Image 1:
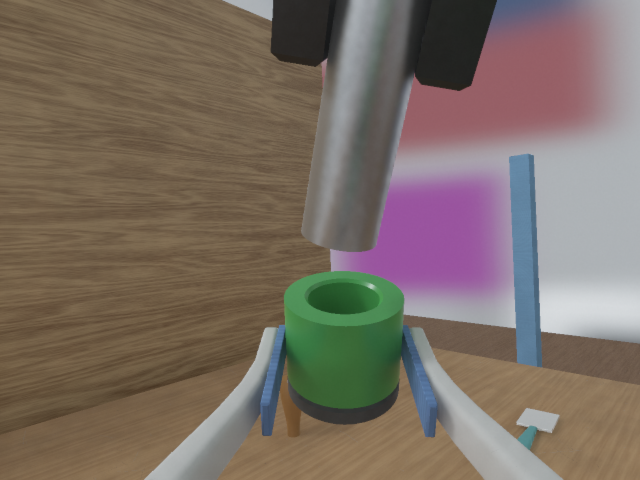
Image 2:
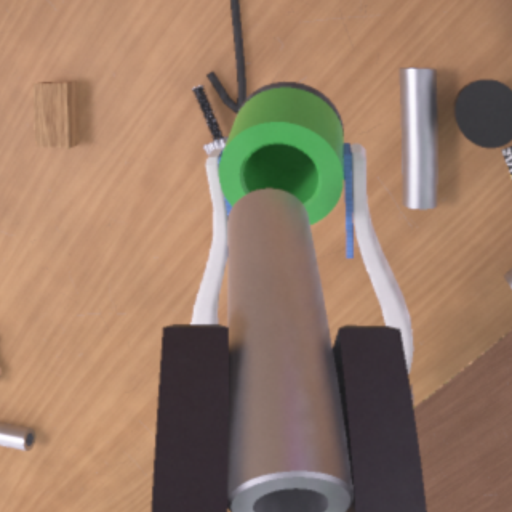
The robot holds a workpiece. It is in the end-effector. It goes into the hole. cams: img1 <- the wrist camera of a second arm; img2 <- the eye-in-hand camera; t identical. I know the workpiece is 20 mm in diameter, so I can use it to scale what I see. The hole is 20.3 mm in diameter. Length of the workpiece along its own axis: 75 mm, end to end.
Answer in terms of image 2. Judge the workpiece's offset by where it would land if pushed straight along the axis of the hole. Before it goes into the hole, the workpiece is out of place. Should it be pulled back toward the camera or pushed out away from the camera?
Pulled back
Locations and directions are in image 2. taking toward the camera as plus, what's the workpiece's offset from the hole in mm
-2.5 mm
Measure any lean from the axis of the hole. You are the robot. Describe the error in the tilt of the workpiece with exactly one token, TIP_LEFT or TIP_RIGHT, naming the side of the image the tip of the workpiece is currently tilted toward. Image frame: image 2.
TIP_LEFT
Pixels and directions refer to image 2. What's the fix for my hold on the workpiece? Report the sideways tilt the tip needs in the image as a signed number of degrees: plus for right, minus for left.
10°
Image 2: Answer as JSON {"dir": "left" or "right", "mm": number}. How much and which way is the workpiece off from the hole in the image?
{"dir": "left", "mm": 0.9}
